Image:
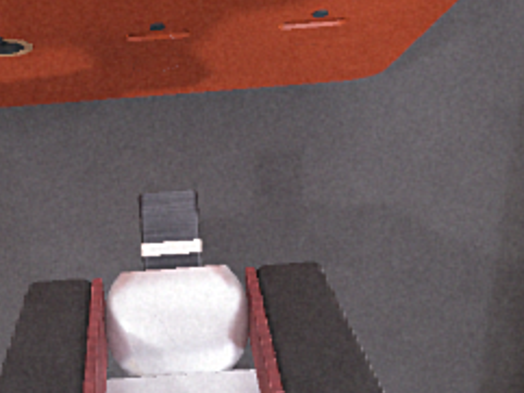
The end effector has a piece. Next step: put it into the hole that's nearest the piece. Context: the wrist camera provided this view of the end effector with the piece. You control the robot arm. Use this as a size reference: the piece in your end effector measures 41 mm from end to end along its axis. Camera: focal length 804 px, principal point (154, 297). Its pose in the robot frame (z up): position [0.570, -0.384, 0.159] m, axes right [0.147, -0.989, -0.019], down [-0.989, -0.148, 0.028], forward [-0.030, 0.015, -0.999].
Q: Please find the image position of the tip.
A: (167, 192)
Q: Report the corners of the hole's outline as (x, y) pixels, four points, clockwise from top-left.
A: (125, 35), (189, 30), (189, 35), (126, 40)
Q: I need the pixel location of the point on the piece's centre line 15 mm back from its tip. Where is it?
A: (175, 297)
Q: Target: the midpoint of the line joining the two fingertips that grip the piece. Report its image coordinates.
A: (175, 298)
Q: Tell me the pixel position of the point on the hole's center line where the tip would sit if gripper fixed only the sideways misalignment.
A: (168, 190)
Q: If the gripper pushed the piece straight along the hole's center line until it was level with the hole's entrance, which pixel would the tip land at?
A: (156, 42)
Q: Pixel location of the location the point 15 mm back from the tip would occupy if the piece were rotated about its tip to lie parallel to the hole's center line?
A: (175, 297)
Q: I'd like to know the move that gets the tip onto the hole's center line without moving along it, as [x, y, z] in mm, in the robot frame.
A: [0.0, -0.2, 3.2]
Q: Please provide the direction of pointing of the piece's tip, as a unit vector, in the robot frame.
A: [0.98, 0.22, 0.00]
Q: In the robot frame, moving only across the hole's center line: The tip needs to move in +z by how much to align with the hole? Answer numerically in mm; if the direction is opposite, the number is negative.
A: +3
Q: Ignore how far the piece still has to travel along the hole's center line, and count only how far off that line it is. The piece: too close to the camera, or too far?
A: Too far
